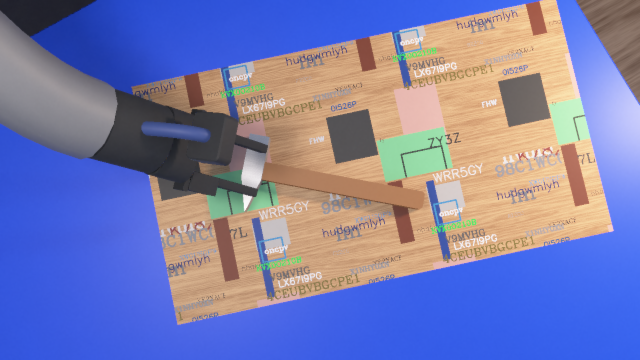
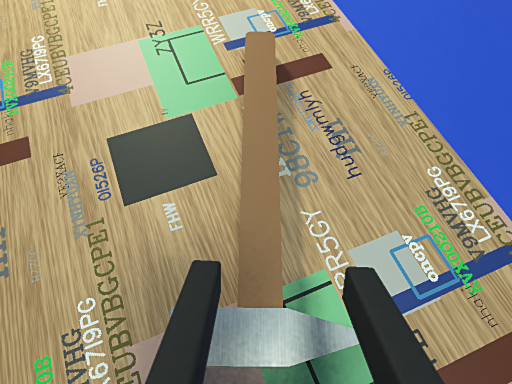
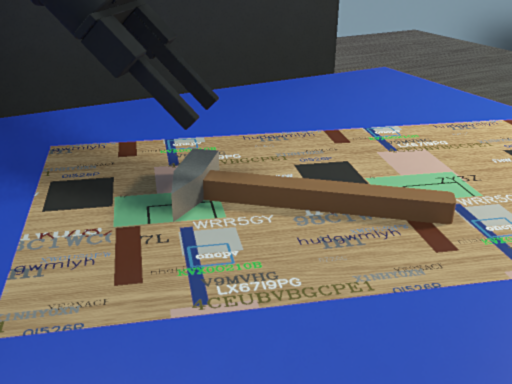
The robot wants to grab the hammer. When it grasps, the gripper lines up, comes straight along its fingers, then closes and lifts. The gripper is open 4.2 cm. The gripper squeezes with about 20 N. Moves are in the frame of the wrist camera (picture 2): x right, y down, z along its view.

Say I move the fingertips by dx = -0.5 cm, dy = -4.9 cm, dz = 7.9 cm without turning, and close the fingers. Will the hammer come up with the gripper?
No

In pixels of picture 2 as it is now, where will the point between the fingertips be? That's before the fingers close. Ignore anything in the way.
[263, 159]
